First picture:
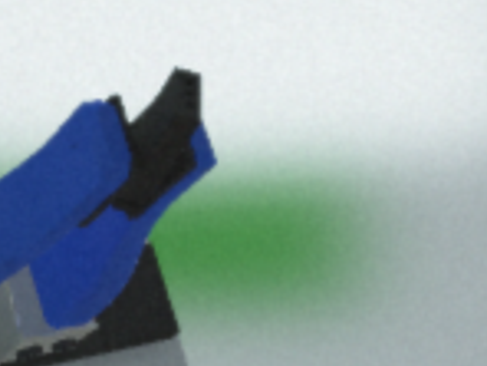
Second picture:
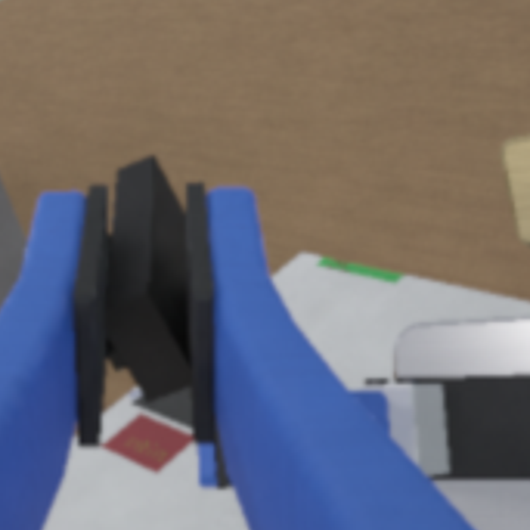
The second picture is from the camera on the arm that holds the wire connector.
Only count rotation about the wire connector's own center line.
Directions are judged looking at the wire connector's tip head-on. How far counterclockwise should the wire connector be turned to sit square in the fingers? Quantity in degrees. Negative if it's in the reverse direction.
24
